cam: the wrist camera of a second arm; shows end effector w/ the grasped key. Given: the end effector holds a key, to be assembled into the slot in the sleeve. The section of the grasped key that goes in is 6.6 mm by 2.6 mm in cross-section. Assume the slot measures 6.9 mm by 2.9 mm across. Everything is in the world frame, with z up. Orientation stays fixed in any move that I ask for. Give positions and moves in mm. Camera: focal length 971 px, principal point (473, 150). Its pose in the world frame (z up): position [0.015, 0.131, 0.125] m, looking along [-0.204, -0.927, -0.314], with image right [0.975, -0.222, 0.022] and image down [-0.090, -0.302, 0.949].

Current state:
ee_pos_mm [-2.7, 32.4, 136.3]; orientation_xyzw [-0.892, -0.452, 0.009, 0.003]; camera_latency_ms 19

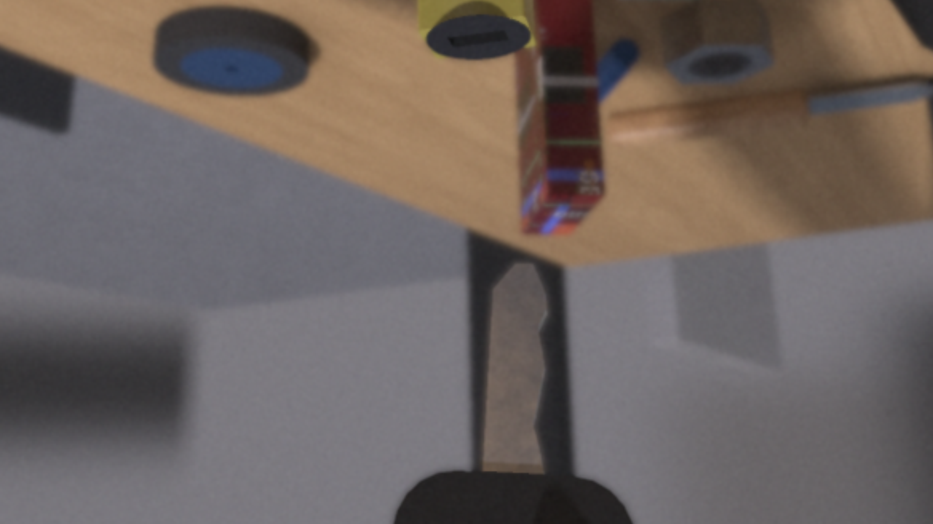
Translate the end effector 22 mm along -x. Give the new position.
[-24.7, 32.4, 136.3]

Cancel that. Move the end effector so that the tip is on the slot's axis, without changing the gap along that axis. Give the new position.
[-6.7, 32.6, 136.4]
